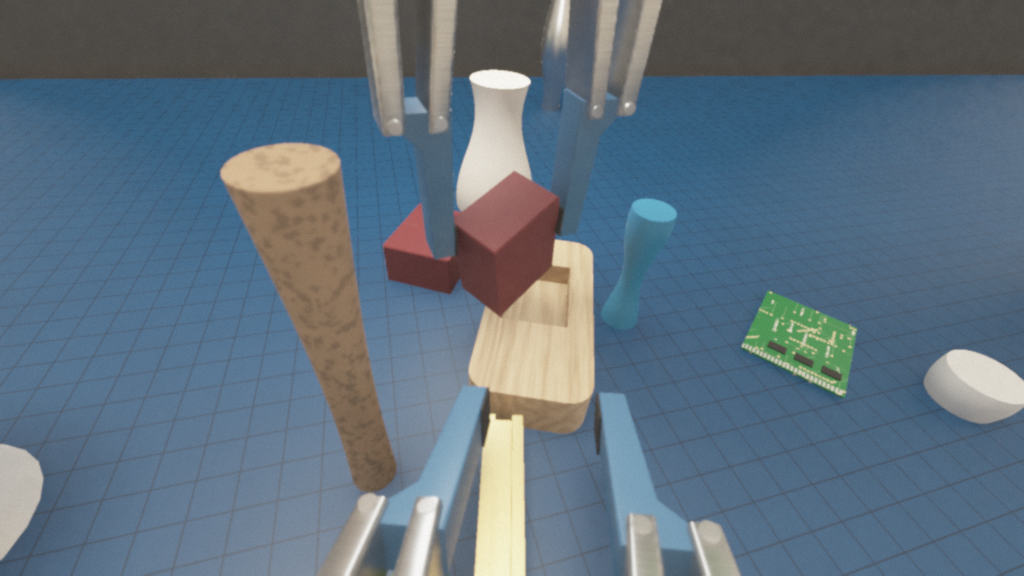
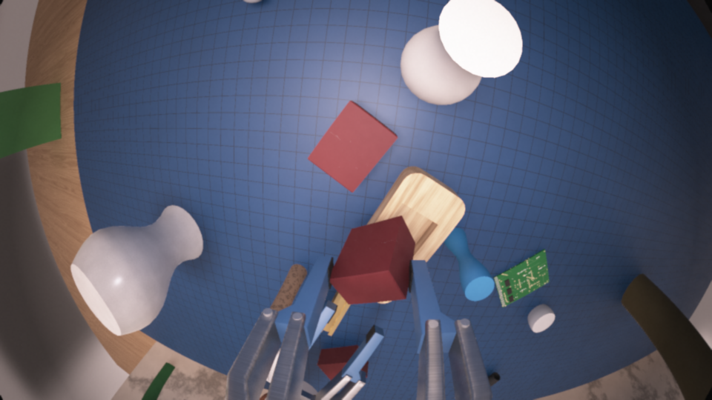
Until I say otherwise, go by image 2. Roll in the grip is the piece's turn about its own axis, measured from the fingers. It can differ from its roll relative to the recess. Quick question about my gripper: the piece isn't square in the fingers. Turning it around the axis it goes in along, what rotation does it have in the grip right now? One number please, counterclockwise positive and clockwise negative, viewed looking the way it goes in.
27°

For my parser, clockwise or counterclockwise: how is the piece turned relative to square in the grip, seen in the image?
counterclockwise

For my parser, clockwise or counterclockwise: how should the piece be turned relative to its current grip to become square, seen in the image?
clockwise

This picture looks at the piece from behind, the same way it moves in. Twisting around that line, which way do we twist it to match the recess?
Counterclockwise.

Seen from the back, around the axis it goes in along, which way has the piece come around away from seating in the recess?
Clockwise

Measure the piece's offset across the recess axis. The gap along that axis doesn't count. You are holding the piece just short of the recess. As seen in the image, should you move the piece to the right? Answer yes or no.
Yes

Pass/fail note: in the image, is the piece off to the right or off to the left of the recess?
Off to the left

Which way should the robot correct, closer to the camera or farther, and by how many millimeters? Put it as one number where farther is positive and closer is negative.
+8.4 mm

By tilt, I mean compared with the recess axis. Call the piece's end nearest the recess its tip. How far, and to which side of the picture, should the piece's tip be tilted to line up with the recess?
12° to the left

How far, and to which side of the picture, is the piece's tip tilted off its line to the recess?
12° to the right

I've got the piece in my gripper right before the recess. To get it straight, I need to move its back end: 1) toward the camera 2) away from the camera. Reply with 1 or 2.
1

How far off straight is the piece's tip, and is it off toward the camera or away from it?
12°, toward the camera
